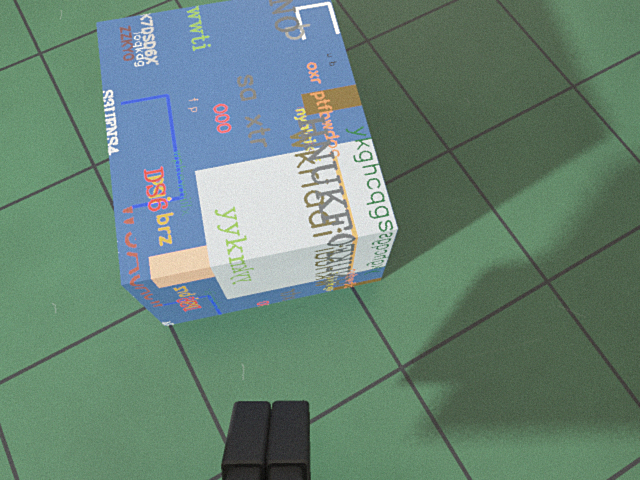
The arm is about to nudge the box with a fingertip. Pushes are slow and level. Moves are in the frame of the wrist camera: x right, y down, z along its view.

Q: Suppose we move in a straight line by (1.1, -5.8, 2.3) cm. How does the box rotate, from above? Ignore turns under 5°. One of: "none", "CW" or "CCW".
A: CCW
